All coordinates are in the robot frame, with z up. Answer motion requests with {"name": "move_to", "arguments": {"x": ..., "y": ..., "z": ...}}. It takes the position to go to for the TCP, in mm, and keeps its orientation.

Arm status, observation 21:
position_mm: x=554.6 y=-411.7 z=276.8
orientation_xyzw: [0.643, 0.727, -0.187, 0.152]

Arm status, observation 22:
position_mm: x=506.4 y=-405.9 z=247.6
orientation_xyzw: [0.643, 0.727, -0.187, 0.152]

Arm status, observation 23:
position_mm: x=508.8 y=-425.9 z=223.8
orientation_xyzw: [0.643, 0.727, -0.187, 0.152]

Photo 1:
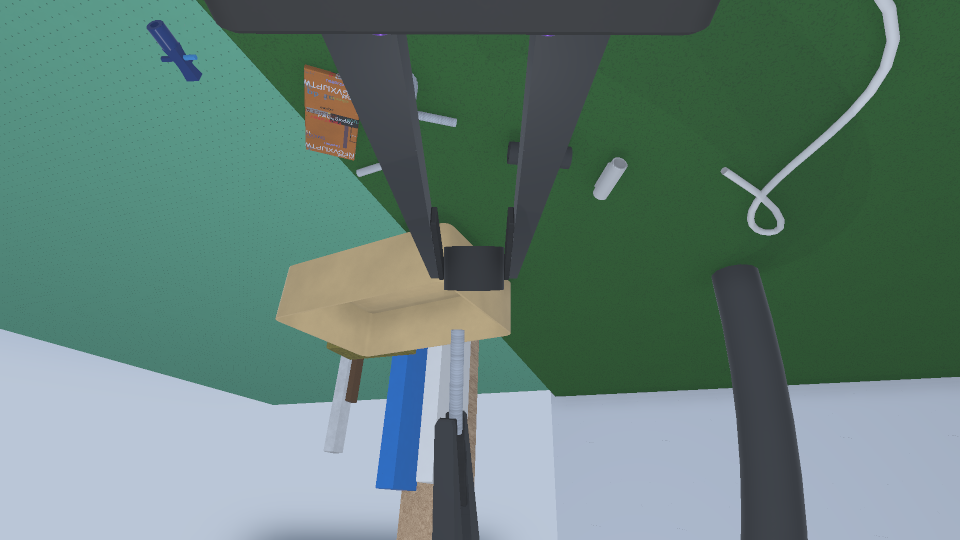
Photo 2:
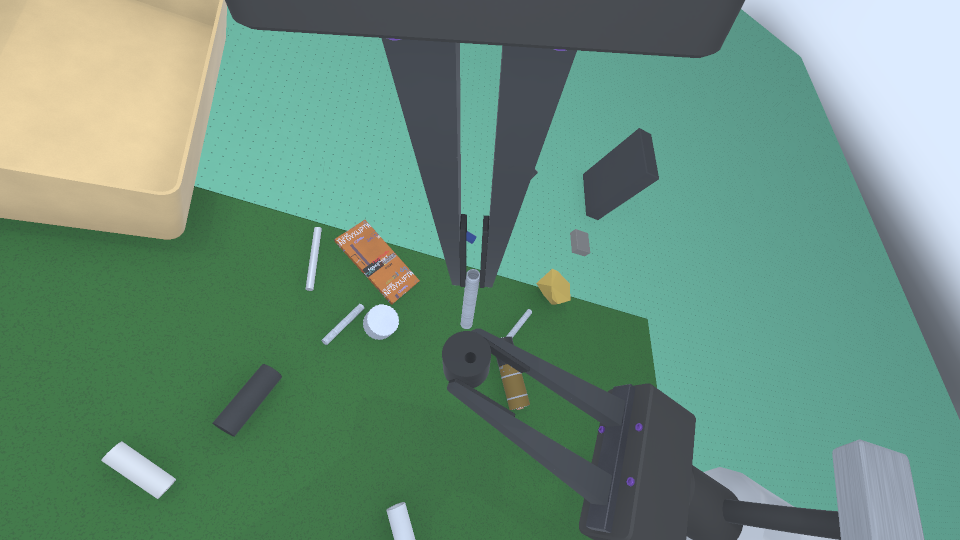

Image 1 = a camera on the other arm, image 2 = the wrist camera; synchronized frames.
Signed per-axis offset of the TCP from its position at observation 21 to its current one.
x=-45.8 y=-14.2 z=-53.0
